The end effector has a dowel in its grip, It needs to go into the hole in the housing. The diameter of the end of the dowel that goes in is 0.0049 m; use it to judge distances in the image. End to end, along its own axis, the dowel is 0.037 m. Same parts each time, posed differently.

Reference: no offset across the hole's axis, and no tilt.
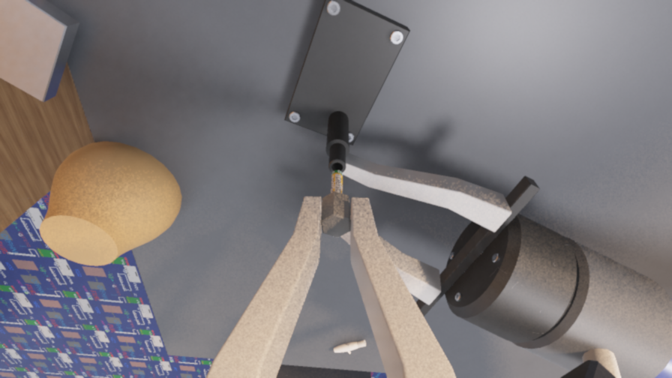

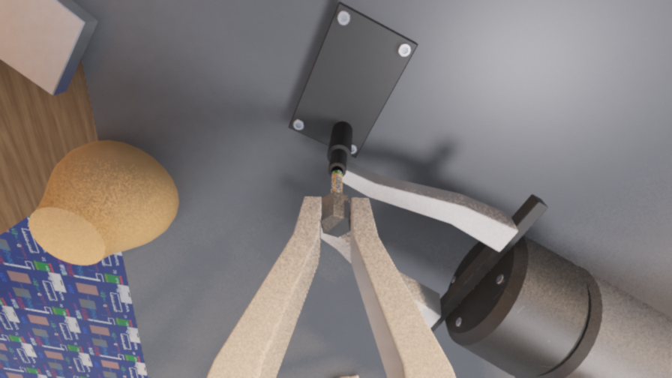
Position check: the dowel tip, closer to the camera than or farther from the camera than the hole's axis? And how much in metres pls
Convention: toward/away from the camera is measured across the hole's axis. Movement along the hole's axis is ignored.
0.0012 m farther

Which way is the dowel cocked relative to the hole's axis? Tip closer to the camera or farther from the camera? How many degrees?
6° closer

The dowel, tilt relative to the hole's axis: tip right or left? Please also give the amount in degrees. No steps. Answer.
3° left

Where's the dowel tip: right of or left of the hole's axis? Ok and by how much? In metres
0.0002 m right
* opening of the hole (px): [337, 171]
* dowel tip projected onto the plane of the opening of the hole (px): [337, 173]

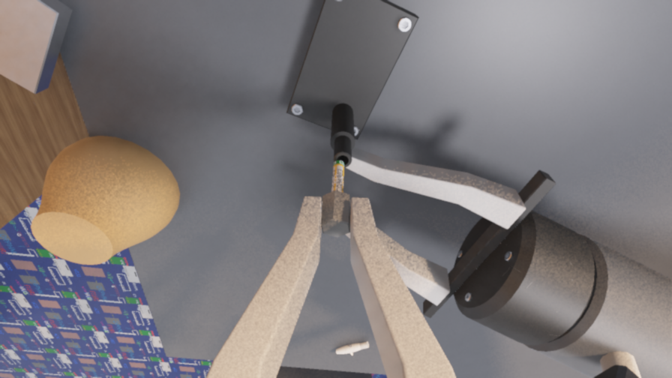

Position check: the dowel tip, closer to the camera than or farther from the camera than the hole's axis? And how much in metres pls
0.0010 m farther

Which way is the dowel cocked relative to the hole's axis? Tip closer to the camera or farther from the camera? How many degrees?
12° closer

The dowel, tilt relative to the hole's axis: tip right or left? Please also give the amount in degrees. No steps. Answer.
1° right

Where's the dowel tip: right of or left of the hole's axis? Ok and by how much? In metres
0.0018 m left
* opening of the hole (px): [342, 160]
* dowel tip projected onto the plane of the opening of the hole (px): [338, 162]

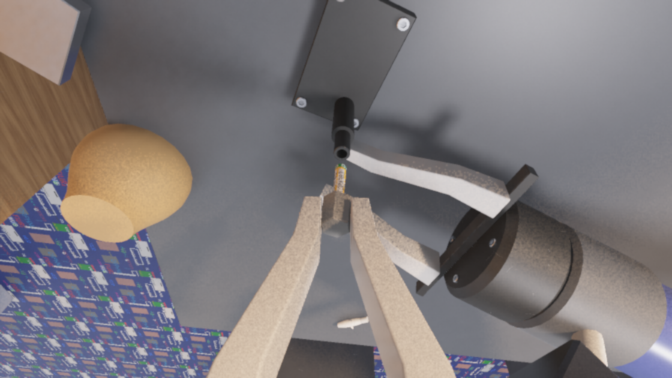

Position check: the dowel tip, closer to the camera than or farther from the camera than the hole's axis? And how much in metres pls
0.0027 m closer

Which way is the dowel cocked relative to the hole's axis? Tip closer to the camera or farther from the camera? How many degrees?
4° closer

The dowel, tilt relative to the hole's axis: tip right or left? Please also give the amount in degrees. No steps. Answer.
2° right

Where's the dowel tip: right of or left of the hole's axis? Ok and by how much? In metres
0.0001 m left
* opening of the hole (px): [341, 153]
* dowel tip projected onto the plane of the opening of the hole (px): [341, 149]

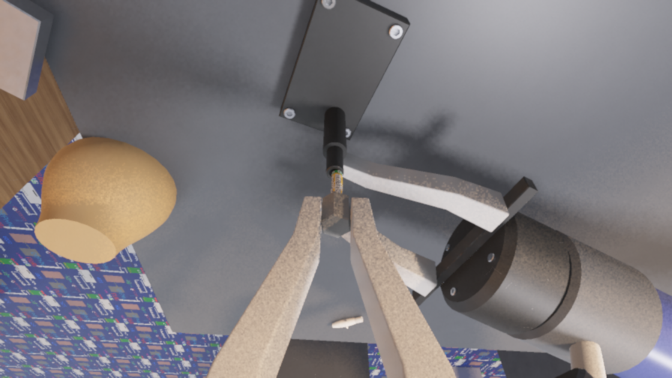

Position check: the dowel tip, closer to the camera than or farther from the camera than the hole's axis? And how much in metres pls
0.0009 m closer

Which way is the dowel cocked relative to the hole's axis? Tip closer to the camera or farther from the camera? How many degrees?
6° farther

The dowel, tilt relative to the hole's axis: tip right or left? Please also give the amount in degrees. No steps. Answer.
1° right

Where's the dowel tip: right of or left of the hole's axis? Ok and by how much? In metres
0.0011 m right
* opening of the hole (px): [334, 173]
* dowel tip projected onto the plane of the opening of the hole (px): [337, 171]

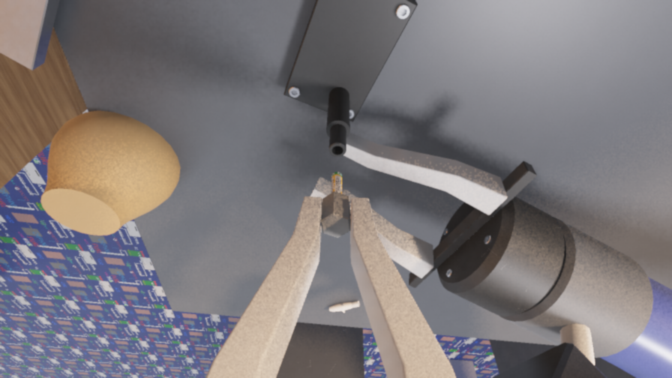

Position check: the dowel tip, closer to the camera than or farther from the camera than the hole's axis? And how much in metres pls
0.0064 m farther

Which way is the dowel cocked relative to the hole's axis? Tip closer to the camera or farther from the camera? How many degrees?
10° farther

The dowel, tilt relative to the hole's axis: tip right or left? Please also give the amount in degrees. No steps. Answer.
0°
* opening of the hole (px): [337, 150]
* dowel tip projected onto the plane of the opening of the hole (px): [337, 160]

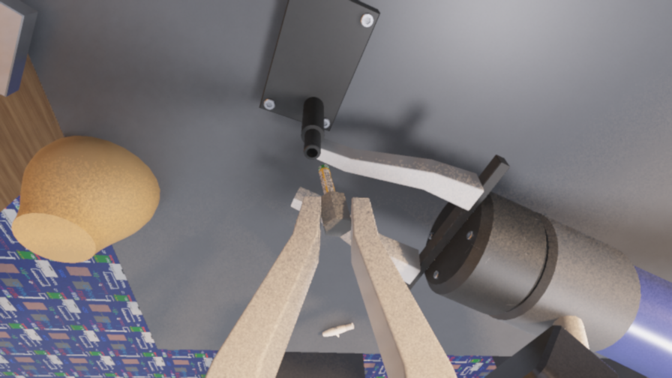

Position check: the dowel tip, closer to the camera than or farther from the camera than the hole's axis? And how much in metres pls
0.0008 m farther

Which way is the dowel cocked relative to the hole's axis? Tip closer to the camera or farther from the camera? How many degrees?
5° closer

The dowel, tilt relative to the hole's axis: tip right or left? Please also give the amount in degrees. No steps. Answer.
9° left

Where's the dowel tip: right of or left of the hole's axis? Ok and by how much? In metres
0.0055 m right
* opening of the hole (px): [312, 152]
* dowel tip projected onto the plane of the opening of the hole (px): [323, 154]
